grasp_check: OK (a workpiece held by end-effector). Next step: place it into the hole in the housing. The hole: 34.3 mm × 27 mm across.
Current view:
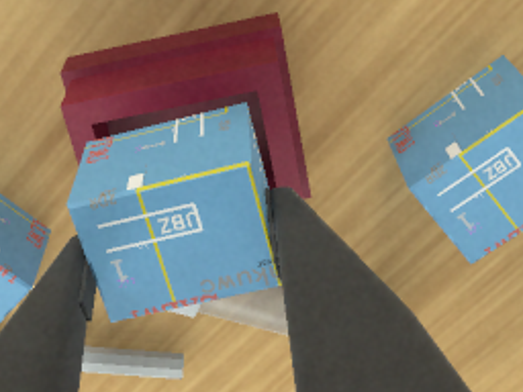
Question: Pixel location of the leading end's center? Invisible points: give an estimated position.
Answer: [182, 177]
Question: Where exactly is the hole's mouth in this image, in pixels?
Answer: [187, 167]
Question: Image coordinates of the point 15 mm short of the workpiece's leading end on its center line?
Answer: [180, 211]
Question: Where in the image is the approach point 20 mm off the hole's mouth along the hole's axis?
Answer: [185, 211]
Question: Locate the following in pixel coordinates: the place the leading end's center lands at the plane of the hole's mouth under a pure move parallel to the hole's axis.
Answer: [184, 153]
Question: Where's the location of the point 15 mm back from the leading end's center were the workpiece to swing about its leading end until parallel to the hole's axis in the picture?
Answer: [180, 212]
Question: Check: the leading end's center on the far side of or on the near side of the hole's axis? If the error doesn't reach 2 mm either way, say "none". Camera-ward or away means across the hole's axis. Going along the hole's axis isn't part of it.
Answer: near side
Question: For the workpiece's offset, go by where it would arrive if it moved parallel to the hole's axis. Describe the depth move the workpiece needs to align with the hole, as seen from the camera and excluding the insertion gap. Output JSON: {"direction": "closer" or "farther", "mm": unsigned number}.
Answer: {"direction": "farther", "mm": 3}
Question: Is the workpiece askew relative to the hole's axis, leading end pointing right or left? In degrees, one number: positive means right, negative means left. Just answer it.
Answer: 0
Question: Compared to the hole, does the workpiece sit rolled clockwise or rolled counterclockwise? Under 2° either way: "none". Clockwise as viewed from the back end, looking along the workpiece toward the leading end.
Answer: counterclockwise
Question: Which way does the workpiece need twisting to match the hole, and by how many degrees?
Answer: Clockwise, 3°
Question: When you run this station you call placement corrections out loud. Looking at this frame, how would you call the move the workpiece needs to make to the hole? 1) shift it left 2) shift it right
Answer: 2
